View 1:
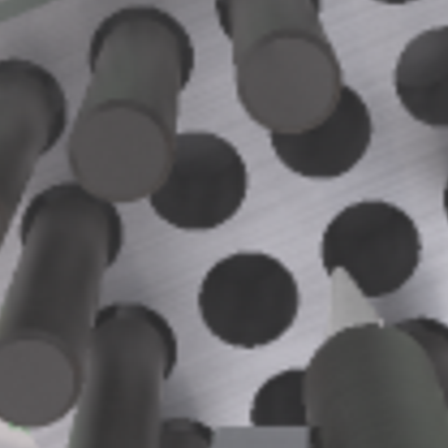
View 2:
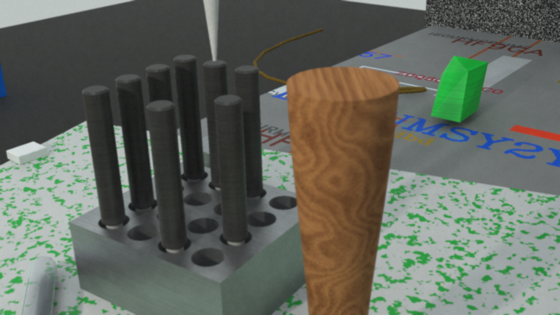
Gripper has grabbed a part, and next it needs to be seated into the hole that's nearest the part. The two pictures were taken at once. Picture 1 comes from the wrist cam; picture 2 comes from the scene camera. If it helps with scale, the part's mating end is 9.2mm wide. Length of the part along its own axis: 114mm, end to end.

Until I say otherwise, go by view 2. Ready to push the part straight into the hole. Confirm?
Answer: Yes. It's lined up and straight, so push it straight in.
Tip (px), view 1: (339, 275)
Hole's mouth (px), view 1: (320, 129)
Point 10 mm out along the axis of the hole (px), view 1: (324, 141)
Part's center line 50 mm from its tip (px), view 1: (378, 421)
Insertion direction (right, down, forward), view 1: [-0.09, -0.23, 0.97]
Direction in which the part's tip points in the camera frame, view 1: [-0.09, -0.23, 0.97]
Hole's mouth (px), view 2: (228, 208)
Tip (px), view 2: (214, 60)
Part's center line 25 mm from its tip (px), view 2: (211, 10)
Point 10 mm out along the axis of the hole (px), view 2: (227, 192)
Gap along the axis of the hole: 83.5 mm
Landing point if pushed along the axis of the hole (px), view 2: (224, 207)
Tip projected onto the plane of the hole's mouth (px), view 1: (302, 136)
